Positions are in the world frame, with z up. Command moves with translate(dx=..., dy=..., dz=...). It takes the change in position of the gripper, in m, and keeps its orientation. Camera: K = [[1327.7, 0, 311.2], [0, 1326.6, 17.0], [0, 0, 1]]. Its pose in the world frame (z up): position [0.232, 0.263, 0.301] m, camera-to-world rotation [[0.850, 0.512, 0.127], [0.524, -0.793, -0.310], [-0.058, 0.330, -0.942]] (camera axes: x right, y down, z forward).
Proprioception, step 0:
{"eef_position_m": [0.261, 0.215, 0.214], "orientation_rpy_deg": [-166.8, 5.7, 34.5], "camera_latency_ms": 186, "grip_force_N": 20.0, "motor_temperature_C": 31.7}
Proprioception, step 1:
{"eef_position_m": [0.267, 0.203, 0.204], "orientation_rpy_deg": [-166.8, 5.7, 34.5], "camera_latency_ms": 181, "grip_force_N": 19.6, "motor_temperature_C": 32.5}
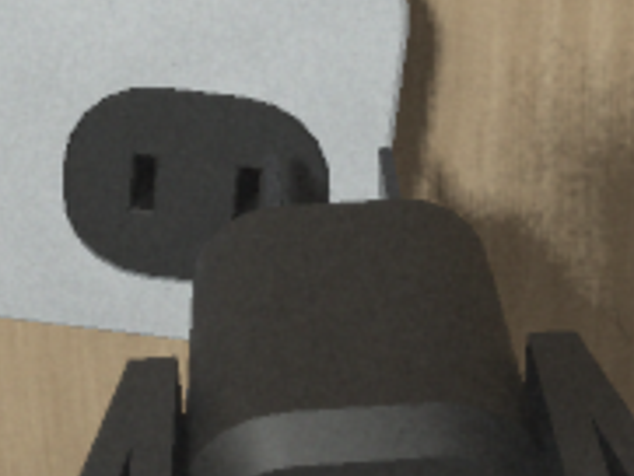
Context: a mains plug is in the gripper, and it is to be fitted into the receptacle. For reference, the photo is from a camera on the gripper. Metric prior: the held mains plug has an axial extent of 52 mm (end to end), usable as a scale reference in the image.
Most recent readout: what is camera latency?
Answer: 181 ms

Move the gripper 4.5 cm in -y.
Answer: translate(dx=0.000, dy=-0.045, dz=0.000)

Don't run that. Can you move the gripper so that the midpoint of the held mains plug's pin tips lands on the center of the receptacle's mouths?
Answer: translate(dx=-0.011, dy=-0.015, dz=-0.008)
